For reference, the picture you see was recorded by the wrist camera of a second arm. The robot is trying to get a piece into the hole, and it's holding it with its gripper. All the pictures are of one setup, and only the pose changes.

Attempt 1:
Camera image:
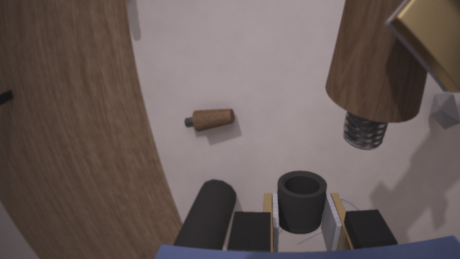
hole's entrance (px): (302, 182)

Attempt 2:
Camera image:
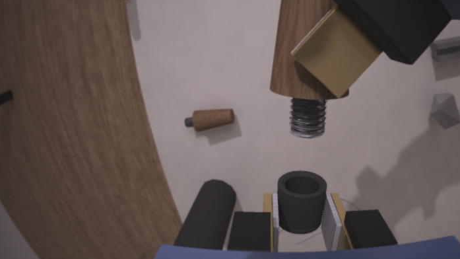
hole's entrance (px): (302, 182)

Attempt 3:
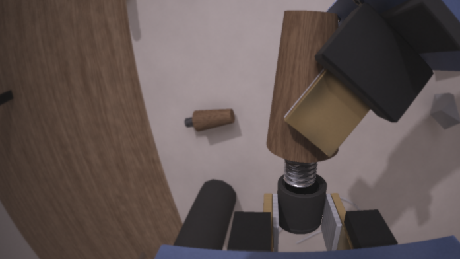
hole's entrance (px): (302, 182)

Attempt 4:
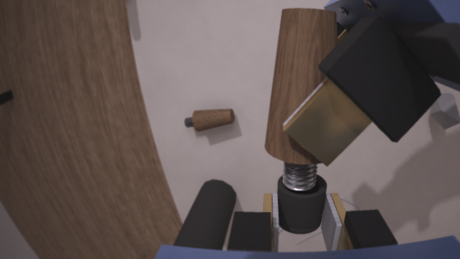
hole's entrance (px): (302, 182)

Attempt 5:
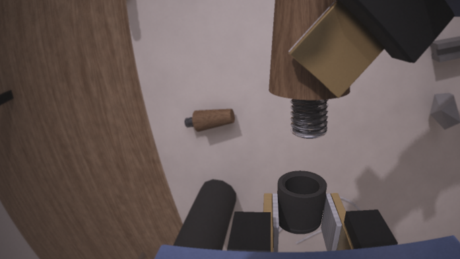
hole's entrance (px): (302, 182)

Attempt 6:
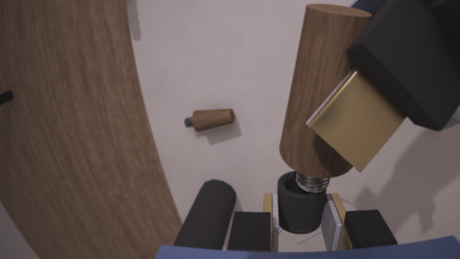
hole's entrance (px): (302, 182)

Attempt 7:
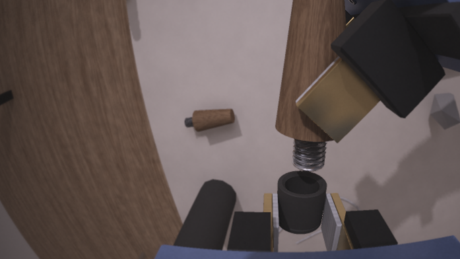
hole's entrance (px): (302, 182)

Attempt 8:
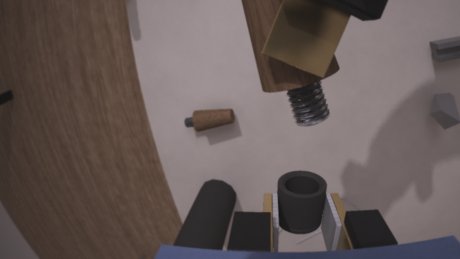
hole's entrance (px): (302, 182)
